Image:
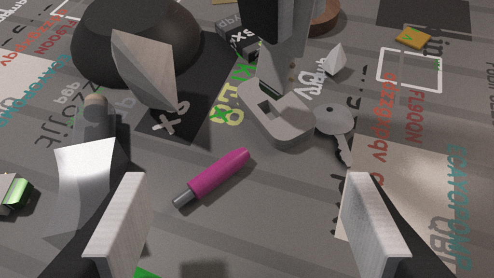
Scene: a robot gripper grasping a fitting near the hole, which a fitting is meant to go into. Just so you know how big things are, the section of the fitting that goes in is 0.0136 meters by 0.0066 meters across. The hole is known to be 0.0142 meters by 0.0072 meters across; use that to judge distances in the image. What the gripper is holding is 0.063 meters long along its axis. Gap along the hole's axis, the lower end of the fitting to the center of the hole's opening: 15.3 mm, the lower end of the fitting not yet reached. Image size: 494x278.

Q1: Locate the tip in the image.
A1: (272, 93)
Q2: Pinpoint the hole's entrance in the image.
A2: (269, 109)
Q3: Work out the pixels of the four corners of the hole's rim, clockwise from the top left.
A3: (256, 104), (267, 99), (281, 115), (270, 120)
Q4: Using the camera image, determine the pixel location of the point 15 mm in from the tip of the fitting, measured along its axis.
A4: (275, 69)
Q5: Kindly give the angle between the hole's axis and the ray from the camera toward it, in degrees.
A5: 41
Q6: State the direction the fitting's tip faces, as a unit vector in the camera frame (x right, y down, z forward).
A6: [-0.05, 0.65, 0.76]
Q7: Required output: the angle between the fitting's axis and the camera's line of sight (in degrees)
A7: 49
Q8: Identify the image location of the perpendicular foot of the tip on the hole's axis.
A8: (269, 90)
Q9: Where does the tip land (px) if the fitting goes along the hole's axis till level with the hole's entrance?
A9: (271, 112)
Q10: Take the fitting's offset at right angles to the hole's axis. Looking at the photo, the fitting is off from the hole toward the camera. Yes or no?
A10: Yes
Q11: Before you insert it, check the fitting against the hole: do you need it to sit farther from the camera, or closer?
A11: Farther
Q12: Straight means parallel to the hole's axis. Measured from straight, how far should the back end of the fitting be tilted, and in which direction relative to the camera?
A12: 5°, toward the camera
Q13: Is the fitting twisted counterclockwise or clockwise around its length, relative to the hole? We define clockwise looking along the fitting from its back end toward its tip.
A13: counterclockwise
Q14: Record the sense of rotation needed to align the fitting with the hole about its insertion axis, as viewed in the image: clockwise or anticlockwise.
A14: clockwise
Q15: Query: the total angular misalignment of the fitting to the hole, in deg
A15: 6
